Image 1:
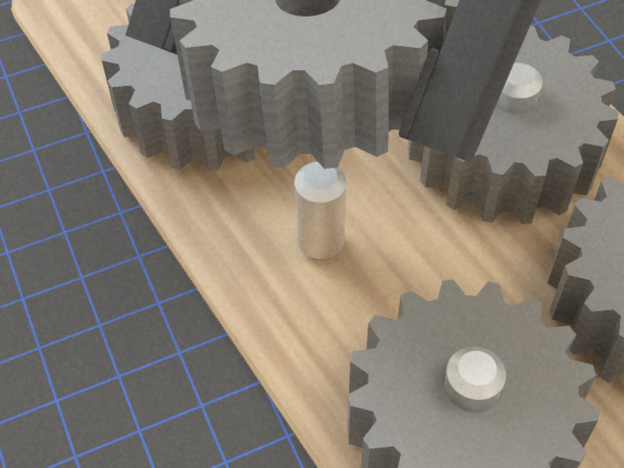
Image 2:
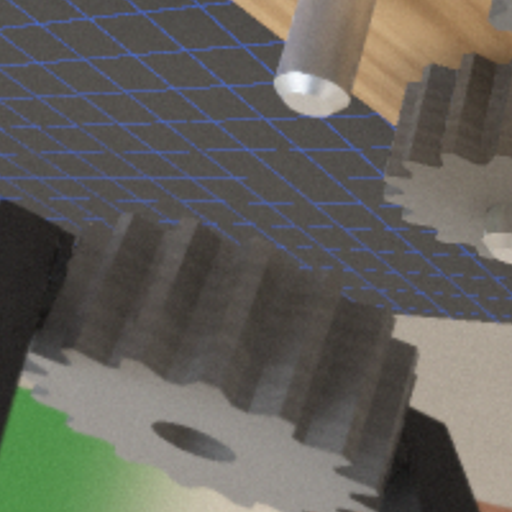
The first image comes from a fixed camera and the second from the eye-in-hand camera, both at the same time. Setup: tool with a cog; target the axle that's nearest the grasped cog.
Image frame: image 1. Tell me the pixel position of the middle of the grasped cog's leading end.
[313, 80]
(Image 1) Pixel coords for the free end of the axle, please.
[320, 176]
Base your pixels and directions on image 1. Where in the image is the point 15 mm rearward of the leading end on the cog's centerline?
[309, 14]
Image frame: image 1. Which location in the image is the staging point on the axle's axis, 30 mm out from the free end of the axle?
[320, 80]
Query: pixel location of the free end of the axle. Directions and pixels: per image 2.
[307, 104]
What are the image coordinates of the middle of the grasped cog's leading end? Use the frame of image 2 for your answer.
[243, 311]
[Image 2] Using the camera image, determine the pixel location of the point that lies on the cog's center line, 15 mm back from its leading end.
[204, 414]
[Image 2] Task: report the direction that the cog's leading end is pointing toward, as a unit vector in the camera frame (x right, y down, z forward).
[0.35, -0.79, 0.51]
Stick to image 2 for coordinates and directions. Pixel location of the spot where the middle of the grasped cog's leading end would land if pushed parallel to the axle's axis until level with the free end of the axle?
[301, 107]
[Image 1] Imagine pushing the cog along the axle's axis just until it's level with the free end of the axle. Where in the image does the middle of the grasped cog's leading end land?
[315, 181]
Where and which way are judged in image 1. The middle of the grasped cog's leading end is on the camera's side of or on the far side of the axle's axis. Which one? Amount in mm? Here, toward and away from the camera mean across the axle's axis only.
Camera's side, 1.4 mm
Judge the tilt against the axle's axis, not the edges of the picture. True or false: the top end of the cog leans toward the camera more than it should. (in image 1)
False
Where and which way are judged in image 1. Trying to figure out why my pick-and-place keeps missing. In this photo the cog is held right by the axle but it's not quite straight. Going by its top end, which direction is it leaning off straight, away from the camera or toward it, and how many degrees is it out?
Away from the camera, 8°
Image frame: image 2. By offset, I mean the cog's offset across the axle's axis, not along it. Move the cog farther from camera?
No
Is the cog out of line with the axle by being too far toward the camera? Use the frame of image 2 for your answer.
No
